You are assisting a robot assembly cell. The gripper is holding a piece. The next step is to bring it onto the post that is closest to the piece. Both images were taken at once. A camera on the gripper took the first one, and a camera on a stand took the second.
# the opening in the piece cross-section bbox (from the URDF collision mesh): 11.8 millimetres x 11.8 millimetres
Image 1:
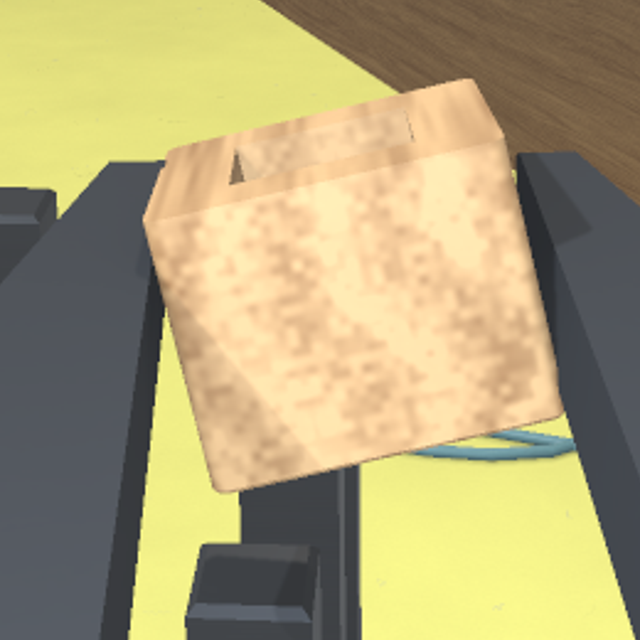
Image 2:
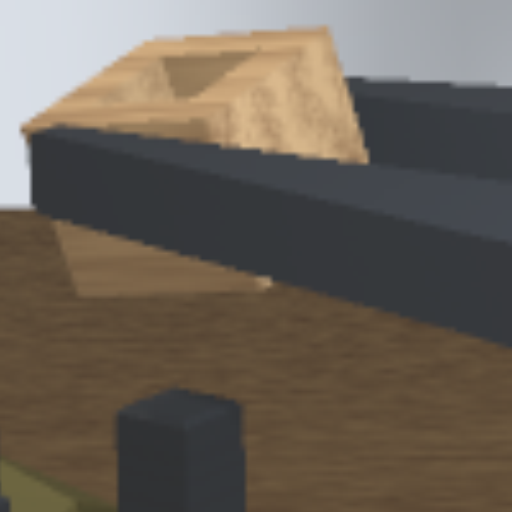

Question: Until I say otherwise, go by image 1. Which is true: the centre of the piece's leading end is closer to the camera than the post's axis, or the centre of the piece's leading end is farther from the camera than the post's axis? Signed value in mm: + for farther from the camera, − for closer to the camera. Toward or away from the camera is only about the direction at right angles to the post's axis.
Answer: 0
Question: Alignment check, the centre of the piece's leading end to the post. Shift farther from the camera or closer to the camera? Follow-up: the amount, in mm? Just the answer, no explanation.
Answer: 0 mm
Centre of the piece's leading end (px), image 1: (382, 396)
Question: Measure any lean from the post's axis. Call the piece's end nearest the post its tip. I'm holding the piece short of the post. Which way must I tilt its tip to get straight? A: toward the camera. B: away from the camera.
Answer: B
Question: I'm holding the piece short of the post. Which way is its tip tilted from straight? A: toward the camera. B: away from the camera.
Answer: A
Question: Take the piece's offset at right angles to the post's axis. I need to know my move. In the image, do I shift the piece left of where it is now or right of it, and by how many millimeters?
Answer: Left of it, 9 mm
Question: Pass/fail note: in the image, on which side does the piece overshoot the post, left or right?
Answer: Right
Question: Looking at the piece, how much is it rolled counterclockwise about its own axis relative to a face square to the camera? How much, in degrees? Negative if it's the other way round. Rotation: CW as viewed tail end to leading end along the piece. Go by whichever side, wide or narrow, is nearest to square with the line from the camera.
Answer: -2
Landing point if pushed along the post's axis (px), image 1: (383, 573)
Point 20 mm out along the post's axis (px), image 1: (246, 310)
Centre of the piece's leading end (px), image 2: (230, 244)
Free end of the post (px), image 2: (179, 402)
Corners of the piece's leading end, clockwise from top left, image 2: (74, 298), (199, 201), (382, 192), (265, 292)
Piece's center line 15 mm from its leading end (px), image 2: (184, 101)
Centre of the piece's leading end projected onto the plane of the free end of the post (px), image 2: (233, 378)
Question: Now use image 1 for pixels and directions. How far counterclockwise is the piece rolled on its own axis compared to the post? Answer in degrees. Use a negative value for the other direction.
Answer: 5
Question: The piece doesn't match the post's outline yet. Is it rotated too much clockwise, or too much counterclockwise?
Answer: It's rotated too much counterclockwise.
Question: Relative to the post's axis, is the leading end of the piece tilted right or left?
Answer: Right
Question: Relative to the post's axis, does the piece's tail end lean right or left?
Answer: Left
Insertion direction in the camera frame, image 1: [0.02, 0.95, 0.31]
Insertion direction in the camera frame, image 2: [-0.03, 0.96, 0.28]
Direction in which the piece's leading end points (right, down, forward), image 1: [0.24, 0.96, 0.14]
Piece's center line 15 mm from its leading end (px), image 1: (329, 181)
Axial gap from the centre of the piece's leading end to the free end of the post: 14 mm
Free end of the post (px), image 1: (254, 573)
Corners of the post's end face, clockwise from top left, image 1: (208, 542), (309, 545), (302, 607), (195, 603)
